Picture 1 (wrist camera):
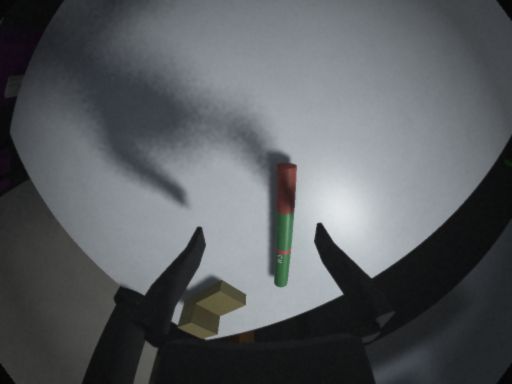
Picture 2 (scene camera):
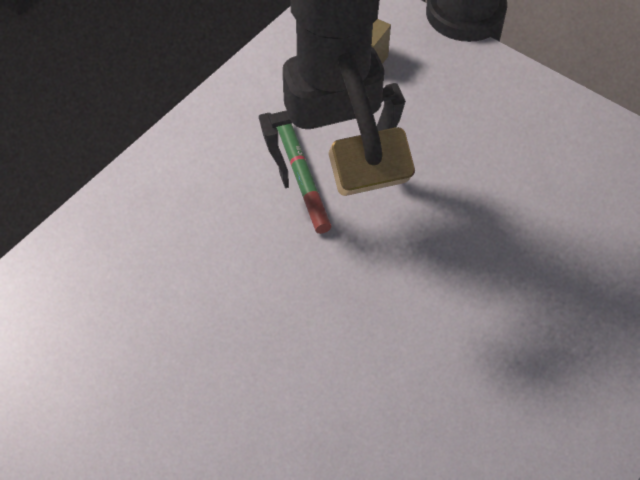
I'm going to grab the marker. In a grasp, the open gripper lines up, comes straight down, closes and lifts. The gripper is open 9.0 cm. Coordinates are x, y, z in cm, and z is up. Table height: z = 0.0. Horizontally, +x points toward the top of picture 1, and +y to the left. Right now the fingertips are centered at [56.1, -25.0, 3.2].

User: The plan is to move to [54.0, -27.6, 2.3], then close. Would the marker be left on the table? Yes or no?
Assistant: Yes

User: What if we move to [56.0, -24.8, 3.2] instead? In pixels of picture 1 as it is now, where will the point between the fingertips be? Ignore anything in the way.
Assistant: [256, 237]

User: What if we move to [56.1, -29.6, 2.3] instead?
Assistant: [313, 228]

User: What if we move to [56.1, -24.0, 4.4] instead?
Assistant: [246, 245]

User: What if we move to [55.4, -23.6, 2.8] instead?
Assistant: [242, 240]

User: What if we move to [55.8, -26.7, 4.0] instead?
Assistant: [282, 245]

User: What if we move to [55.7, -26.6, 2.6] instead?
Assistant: [278, 235]
